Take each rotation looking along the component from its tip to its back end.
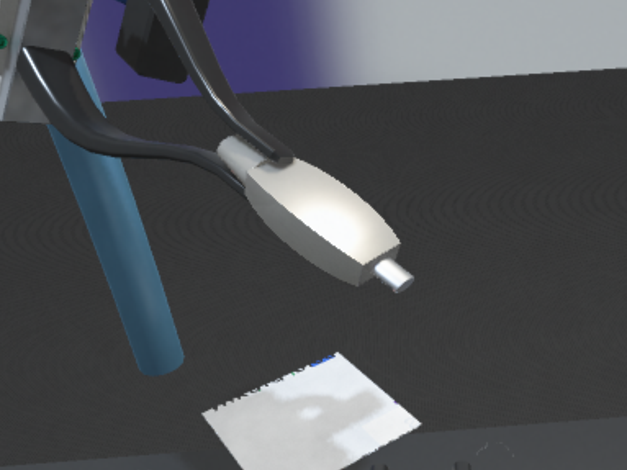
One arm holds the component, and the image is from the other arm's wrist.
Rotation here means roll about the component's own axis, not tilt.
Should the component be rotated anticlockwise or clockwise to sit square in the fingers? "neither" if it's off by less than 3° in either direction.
clockwise
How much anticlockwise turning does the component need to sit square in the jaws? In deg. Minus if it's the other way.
-21
